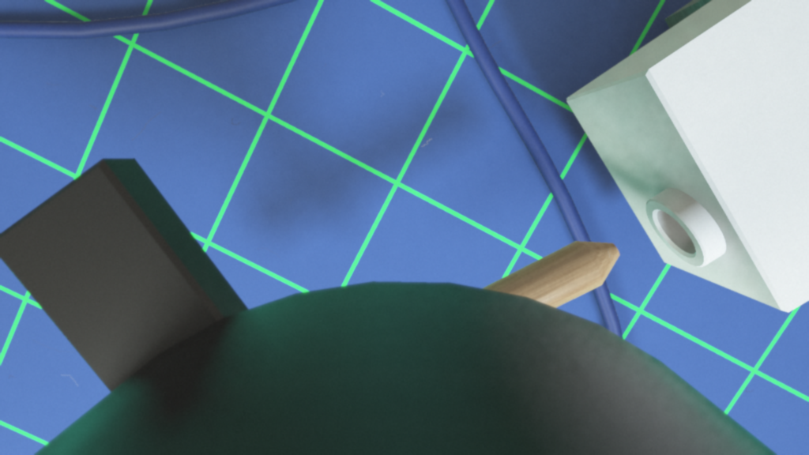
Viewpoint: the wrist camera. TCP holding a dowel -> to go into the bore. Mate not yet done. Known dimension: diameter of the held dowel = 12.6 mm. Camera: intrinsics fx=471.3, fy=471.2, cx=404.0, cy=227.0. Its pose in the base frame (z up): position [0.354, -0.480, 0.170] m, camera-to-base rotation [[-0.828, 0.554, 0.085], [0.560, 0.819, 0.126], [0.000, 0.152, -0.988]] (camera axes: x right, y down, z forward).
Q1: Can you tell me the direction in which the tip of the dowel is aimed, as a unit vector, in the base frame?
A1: [-0.99, 0.11, 0.01]
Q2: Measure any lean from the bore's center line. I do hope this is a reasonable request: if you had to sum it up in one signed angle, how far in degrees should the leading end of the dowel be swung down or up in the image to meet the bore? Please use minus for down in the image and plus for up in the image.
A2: +6°
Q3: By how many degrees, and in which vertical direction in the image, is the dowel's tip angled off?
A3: 6° down
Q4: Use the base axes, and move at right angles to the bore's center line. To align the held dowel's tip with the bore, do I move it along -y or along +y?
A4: +y
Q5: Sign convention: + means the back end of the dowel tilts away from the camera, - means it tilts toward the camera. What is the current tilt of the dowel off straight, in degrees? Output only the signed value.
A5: -2
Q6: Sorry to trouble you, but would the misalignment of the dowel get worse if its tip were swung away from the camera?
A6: Yes
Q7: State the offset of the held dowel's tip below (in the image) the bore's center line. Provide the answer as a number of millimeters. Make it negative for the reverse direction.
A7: -4.2
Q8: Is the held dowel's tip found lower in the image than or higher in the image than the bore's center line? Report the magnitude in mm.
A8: 4.2 mm higher
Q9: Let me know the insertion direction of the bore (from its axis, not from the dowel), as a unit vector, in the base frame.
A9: [-1.00, 0.00, 0.00]
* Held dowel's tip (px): [615, 249]
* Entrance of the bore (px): [673, 233]
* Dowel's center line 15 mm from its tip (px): [561, 276]
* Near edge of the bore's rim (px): [682, 228]
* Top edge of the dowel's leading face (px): [611, 243]
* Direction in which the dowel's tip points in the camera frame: [0.88, -0.46, -0.08]
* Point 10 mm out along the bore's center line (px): [637, 255]
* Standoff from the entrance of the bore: 13.2 mm
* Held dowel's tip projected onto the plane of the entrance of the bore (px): [661, 220]
